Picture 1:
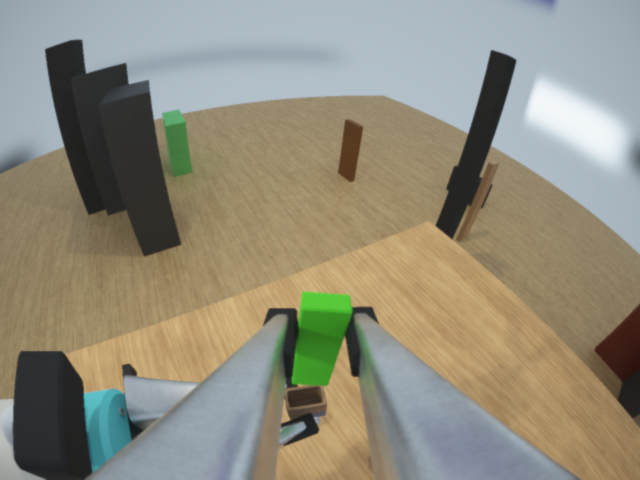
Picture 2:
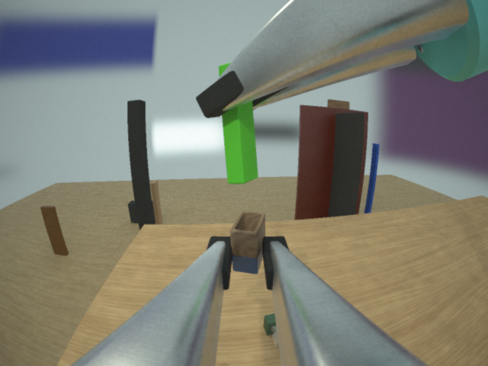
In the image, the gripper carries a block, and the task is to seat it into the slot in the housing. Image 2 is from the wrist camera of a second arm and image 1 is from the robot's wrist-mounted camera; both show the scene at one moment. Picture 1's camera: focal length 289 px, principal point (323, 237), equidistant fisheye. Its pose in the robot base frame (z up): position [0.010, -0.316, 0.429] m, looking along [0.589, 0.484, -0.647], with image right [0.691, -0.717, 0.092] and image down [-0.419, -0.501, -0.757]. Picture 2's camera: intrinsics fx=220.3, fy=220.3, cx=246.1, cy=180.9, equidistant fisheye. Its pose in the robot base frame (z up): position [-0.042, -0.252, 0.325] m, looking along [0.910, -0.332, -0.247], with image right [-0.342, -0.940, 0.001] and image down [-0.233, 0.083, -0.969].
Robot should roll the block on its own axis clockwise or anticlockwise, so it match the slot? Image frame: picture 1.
anticlockwise

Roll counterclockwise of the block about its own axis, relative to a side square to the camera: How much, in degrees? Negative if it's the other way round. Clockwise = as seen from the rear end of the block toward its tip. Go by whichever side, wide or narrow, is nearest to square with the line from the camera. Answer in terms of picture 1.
11

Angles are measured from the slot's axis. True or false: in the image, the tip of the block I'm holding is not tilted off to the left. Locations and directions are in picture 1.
False

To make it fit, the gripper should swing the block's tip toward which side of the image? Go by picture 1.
Right

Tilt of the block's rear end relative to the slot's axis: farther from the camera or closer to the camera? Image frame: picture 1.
Farther

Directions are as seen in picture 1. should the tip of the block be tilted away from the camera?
yes

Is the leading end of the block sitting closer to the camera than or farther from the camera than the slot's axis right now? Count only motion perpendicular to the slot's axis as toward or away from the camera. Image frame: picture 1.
Farther

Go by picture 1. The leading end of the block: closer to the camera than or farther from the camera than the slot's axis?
Farther
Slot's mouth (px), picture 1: (304, 396)
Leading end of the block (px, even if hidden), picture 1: (310, 377)
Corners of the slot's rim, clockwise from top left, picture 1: (286, 390), (320, 385), (323, 402), (289, 407)
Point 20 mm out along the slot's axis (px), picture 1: (303, 383)
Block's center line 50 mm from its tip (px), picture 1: (325, 308)
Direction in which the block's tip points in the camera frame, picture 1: [-0.14, 0.82, 0.55]
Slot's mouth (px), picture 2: (248, 221)
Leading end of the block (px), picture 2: (243, 180)
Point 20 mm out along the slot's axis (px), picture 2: (247, 181)
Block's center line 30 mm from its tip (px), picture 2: (238, 116)
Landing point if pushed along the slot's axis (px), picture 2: (244, 217)
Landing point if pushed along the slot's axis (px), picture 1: (310, 390)
